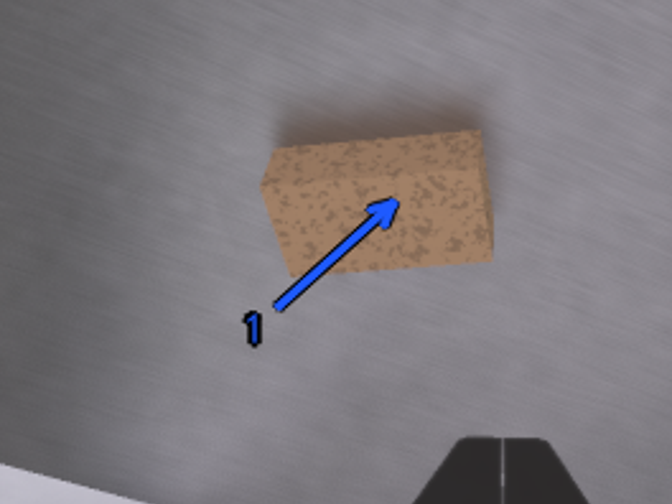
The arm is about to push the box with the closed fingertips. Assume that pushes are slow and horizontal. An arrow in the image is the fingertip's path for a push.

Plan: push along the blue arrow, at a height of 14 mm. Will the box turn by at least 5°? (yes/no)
yes
